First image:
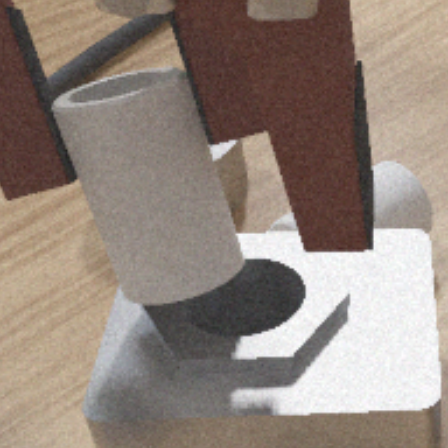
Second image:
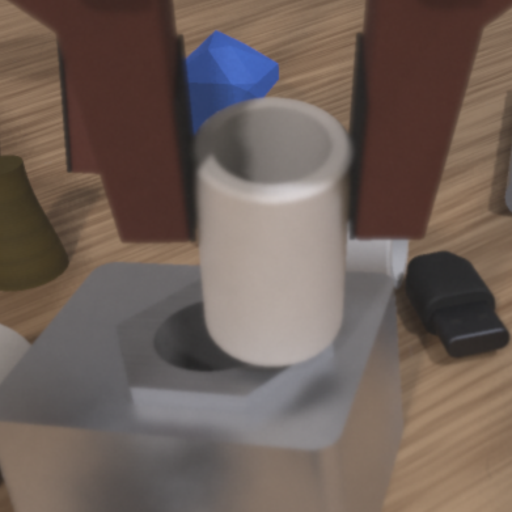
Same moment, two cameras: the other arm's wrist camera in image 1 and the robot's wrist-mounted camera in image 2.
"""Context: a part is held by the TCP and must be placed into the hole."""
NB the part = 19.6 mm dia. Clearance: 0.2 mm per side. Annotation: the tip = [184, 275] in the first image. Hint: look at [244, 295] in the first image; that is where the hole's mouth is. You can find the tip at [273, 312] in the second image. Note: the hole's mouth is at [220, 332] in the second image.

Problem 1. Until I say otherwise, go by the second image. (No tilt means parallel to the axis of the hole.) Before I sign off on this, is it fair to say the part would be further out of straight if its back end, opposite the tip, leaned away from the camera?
No
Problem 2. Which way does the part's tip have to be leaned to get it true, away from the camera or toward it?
Toward
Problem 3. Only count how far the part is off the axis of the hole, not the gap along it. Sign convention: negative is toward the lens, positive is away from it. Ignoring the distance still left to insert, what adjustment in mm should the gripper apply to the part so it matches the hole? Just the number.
3.7
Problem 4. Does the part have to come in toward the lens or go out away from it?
out
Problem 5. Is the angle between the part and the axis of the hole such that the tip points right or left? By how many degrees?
4 deg left
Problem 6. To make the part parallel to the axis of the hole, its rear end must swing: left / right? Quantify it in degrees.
4 deg left
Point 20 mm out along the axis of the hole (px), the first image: [226, 192]
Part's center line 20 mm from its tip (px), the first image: [143, 156]
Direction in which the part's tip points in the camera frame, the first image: [0.18, 0.87, 0.47]
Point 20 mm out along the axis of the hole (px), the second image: [199, 211]
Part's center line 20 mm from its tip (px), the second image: [272, 209]
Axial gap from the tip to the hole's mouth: 4.2 mm
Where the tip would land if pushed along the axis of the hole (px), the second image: [277, 337]
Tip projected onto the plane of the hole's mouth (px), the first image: [189, 295]
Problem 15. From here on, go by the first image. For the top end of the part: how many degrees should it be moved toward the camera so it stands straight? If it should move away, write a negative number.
+16°
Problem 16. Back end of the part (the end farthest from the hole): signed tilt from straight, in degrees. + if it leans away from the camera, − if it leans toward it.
16°
